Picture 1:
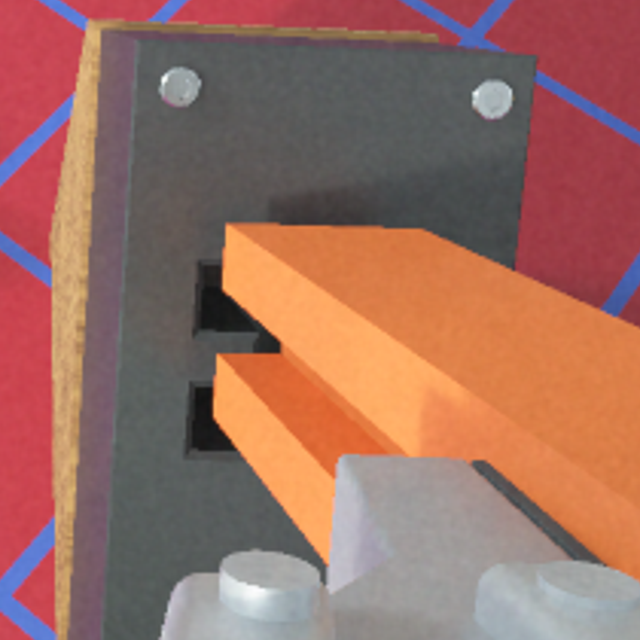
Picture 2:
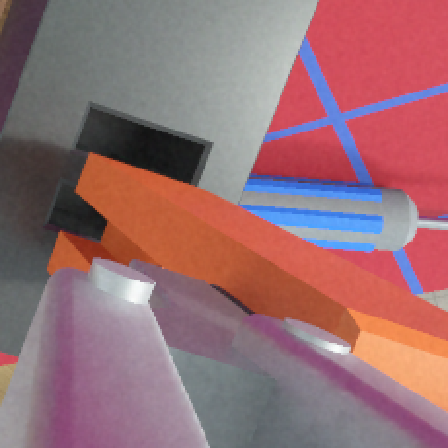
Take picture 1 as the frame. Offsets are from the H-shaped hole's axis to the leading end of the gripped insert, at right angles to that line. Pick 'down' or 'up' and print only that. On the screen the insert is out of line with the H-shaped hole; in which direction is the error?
up
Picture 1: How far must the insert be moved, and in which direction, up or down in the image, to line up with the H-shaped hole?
7.3 mm down
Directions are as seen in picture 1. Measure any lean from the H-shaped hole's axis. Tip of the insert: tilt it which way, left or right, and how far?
3° to the right
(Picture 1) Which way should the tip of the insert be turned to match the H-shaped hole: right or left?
Right
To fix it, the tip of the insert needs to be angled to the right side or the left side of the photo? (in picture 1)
It needs to be angled to the right side.
